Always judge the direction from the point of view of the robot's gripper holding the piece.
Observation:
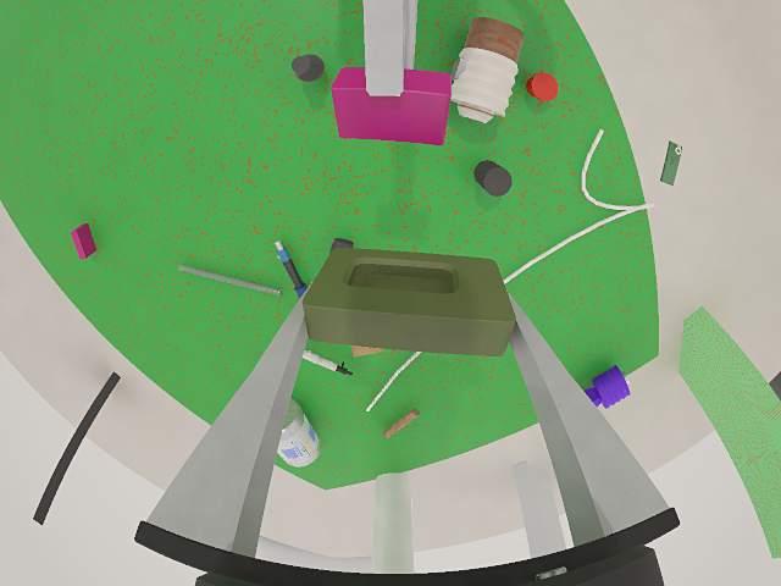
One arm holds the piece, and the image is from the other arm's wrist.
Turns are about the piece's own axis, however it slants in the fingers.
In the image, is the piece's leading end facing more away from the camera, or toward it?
Away

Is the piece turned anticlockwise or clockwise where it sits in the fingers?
Anticlockwise
